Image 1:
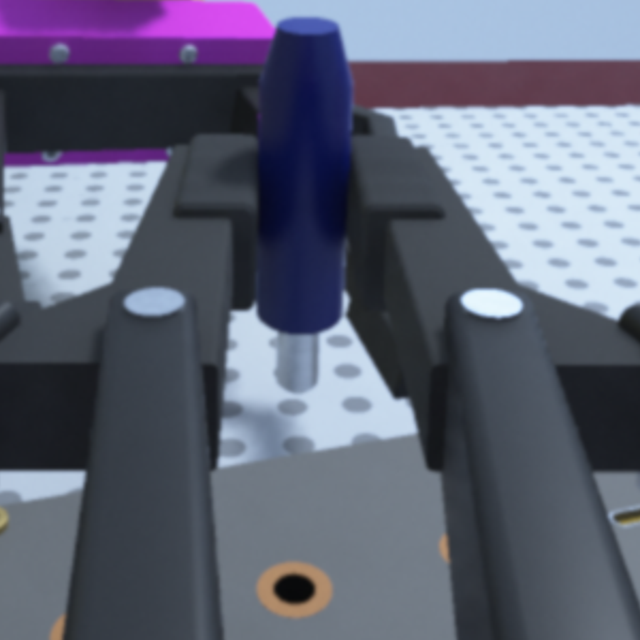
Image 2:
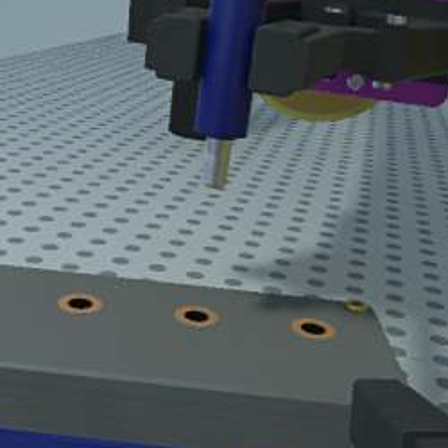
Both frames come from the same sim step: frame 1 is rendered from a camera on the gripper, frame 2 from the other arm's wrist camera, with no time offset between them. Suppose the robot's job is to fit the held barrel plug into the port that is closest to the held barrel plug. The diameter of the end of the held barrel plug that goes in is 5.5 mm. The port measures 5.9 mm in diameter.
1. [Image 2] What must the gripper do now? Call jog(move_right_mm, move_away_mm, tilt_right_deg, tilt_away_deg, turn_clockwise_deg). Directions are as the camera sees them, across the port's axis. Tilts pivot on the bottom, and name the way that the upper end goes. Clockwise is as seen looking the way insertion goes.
jog(-0.1, 0.0, -1, -6, 0)
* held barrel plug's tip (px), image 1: (296, 384)
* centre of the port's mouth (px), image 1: (294, 589)
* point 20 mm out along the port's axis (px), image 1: (296, 459)
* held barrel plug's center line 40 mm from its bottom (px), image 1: (305, 94)
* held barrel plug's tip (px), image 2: (213, 186)
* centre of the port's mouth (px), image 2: (196, 316)
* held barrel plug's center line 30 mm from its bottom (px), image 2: (234, 35)
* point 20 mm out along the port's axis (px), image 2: (206, 235)
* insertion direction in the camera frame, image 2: [-0.09, 0.88, 0.46]
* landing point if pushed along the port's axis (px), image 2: (197, 316)
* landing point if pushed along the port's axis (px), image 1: (293, 589)
